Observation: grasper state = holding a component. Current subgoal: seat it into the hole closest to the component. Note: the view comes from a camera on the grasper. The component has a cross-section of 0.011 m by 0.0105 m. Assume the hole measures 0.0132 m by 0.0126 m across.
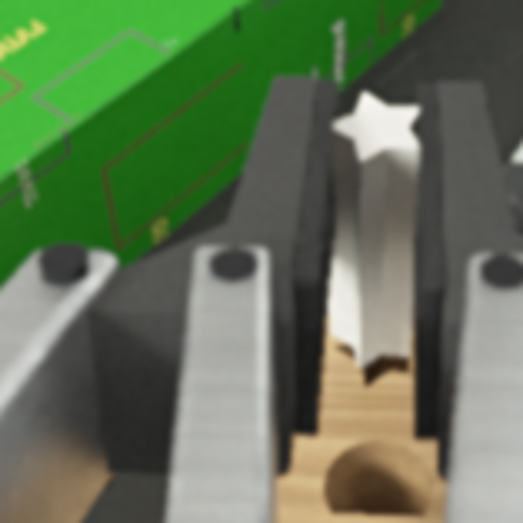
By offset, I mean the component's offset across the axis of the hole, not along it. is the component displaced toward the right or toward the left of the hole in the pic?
toward the left

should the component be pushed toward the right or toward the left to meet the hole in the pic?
toward the right

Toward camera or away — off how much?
2.3 mm toward the camera.

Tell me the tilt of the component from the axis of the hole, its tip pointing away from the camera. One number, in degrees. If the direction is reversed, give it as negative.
0

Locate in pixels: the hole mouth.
[382, 349]

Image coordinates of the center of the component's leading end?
[374, 334]

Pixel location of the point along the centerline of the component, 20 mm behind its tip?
[376, 235]

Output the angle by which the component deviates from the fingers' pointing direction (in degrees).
77

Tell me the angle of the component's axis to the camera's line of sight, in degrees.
37

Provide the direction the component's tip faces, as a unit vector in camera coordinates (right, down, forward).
[-0.01, 0.71, 0.71]

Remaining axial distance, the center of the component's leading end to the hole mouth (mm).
6.4 mm

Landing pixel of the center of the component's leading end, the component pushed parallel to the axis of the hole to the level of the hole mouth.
[373, 363]

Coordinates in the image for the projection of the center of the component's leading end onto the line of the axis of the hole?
[383, 320]

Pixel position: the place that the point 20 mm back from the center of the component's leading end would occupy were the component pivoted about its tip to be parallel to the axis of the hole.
[376, 235]
